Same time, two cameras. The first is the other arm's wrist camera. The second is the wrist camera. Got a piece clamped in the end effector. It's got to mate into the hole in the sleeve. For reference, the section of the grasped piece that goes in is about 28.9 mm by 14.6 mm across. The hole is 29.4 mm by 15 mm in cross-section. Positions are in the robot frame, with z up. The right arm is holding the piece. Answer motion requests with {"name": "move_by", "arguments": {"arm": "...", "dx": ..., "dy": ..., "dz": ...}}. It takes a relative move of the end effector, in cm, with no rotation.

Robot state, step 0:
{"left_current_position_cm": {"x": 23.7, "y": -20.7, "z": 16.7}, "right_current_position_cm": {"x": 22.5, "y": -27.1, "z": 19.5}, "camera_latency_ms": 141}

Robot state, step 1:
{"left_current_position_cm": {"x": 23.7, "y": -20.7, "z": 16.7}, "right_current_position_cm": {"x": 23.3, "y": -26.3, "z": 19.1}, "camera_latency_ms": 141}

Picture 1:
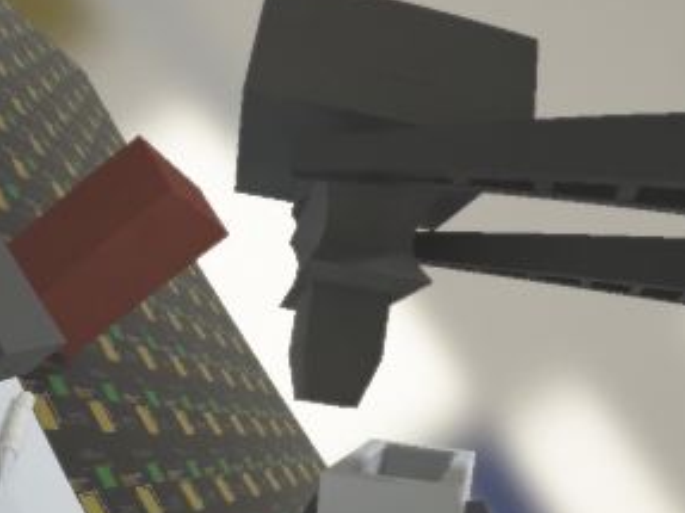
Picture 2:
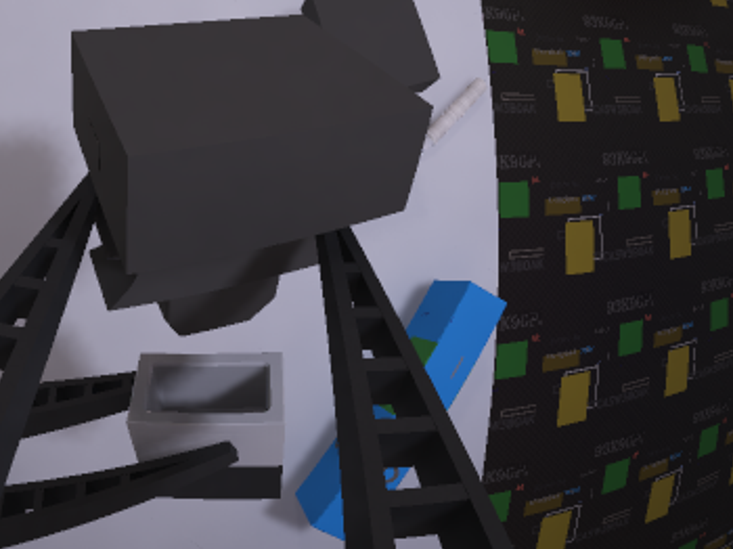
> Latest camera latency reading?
141 ms
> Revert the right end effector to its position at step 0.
{"name": "move_by", "arguments": {"arm": "right", "dx": -0.8, "dy": -0.8, "dz": 0.4}}
